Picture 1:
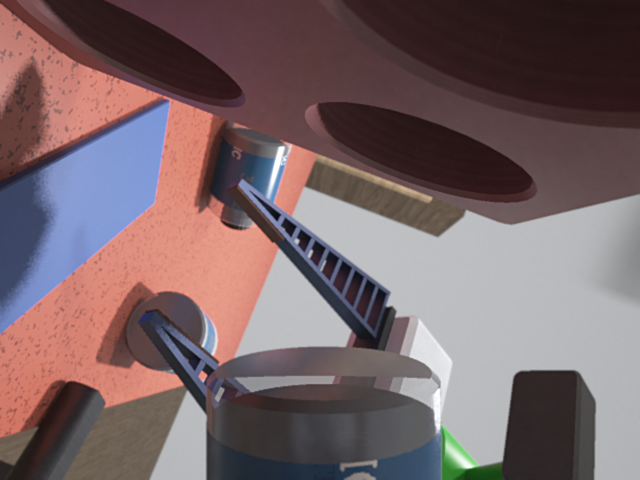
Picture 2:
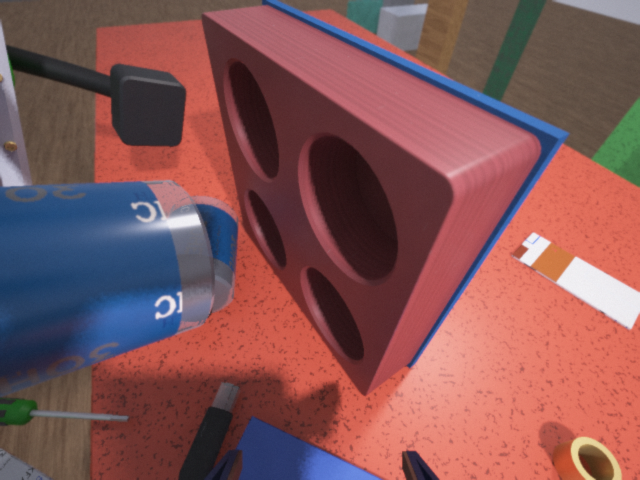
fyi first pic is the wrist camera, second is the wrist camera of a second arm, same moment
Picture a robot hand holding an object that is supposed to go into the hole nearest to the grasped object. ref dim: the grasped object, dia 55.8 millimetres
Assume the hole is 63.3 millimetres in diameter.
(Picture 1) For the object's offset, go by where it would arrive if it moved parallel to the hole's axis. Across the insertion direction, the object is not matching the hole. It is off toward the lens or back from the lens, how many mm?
Toward the lens, 18 mm.
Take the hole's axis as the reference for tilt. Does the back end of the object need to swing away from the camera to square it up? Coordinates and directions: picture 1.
No
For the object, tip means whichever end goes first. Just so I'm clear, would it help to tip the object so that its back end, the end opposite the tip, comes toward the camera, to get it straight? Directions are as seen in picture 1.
Yes
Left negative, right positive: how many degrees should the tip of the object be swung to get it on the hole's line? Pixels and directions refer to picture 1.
21°
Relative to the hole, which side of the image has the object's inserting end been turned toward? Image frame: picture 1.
Left
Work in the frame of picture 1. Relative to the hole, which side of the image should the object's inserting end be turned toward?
Right
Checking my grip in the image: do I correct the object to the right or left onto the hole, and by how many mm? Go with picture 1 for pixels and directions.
Right, 3 mm
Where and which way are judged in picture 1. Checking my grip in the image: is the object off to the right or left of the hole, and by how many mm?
Left, 3 mm
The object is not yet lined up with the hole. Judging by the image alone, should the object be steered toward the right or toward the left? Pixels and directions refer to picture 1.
Toward the right
